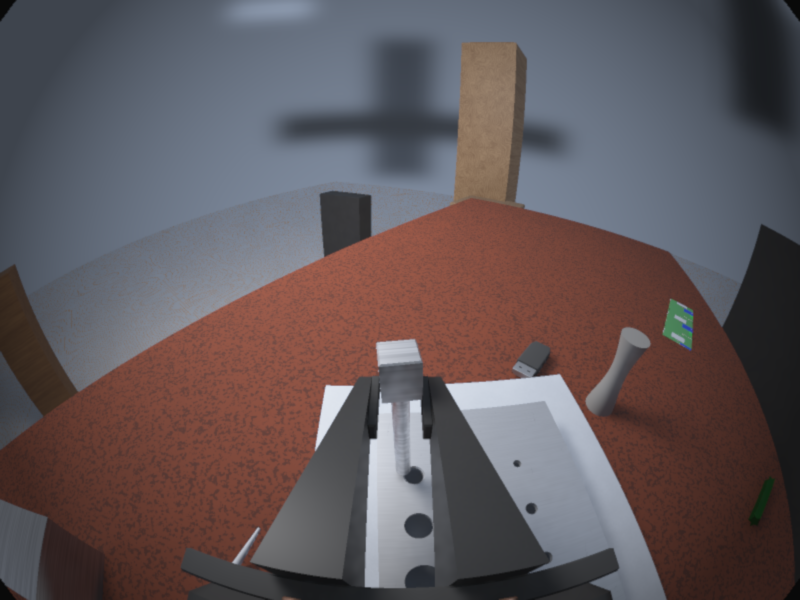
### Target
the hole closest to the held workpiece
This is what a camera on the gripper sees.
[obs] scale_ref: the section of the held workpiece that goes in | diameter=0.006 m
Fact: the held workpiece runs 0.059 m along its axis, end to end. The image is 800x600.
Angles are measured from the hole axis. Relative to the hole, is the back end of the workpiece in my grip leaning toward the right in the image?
No
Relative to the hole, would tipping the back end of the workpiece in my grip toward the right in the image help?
Yes
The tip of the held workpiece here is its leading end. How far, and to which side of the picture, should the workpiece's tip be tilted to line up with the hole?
4° to the left
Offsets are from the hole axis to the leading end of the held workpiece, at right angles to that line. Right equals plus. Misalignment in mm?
-4.7 mm
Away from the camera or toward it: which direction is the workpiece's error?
Away from the camera.
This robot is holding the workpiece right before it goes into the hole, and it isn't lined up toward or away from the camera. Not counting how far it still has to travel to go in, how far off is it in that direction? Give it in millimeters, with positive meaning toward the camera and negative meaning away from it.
-1.4 mm
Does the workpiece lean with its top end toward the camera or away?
away
